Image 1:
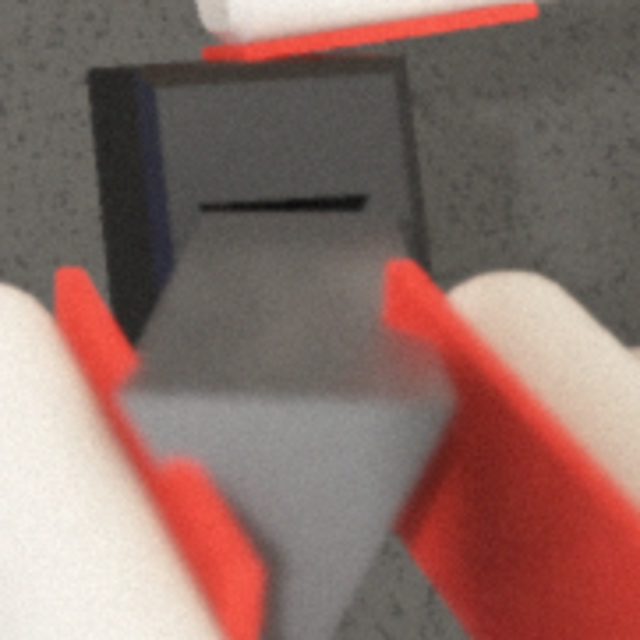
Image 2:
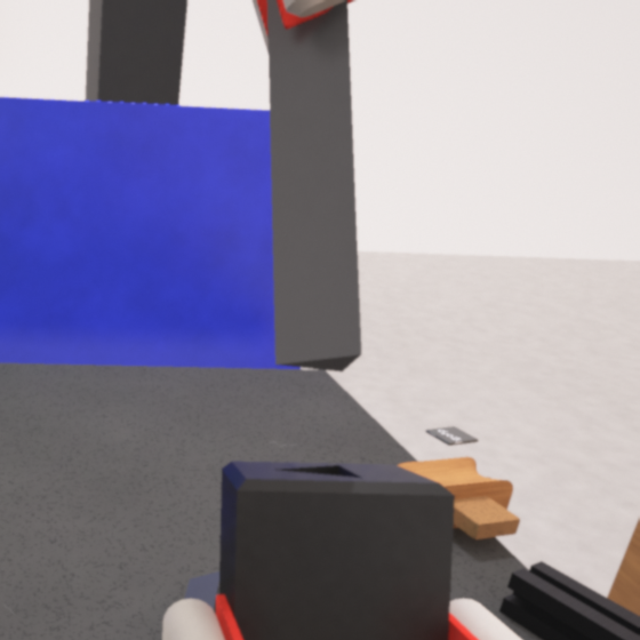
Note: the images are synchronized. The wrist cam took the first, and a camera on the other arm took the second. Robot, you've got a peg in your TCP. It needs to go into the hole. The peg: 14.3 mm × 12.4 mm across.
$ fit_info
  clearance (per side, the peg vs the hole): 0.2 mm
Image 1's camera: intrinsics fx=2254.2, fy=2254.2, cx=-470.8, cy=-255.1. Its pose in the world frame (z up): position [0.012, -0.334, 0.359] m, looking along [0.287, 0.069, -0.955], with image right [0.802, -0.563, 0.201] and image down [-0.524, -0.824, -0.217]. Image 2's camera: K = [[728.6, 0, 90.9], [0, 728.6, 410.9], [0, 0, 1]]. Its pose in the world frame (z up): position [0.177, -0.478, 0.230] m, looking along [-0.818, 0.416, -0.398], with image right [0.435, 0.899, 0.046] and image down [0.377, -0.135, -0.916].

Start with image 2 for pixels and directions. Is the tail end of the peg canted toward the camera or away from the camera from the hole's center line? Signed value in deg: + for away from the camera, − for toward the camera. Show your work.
If it were straight, the peg would be seen about 90° from end-on
It's seen about 101° from end-on
Its tail end leans 101 - 90 = 11° away from the camera, so its tip points toward the camera
So: 11
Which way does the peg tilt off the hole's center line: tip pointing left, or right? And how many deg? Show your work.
Tip at (325, 364)
50 mm back along its center line: (316, 86)
If it were straight, that would be at (335, 56)
The difference has a component of 18.4 px left
At about 6.22 px/mm, that's 18.4 / 6.22 = 3.0 mm
Its tail end leans asin(3.0 / 50) = 3° that way, so its tip points right
So: right, 3°
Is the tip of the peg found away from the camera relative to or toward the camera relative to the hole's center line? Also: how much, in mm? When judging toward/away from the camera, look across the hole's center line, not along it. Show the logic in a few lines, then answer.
Tip at (325, 364), hole at (323, 470)
Gap along the axis ≈ 17.6 mm
Pushed straight in, it lands at (322, 468)
Its miss has a component of 1.9 px away from the camera
Scale that way ≈ 0.81 px/mm
Offset = 1.9 / 0.81 = 2.3 mm
So: away, 2.3 mm
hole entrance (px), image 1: (288, 249)
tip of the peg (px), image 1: (301, 265)
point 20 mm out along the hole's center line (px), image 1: (339, 271)
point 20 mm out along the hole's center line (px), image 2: (327, 349)
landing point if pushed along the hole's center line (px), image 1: (260, 246)
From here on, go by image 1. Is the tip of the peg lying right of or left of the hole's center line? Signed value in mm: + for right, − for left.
-2.4
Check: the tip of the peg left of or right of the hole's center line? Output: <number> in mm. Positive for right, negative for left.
-2.4
